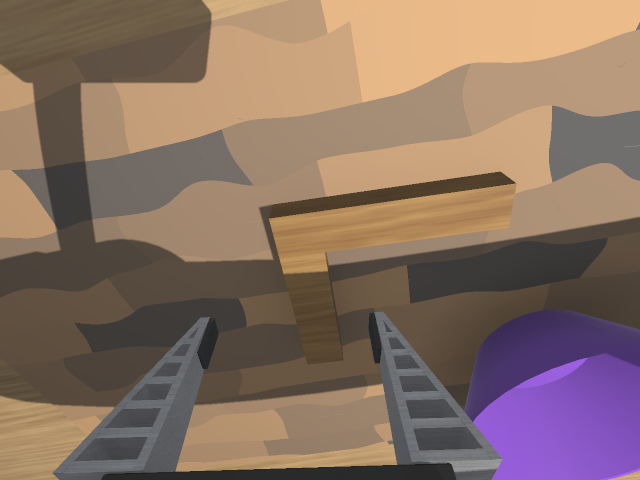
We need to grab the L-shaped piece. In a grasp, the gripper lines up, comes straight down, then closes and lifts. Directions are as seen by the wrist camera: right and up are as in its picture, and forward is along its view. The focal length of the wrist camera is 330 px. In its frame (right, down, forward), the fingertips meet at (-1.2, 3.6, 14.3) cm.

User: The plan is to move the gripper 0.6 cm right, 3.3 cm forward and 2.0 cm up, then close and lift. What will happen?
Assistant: It's held firmly, and lifts cleanly.

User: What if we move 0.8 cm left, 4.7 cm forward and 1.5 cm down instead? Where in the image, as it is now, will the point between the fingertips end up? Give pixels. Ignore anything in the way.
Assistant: (285, 327)

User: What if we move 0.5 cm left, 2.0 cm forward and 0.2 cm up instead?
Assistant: (285, 308)

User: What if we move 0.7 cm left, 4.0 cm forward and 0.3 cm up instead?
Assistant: (286, 299)

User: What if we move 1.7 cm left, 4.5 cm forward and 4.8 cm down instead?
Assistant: (269, 386)
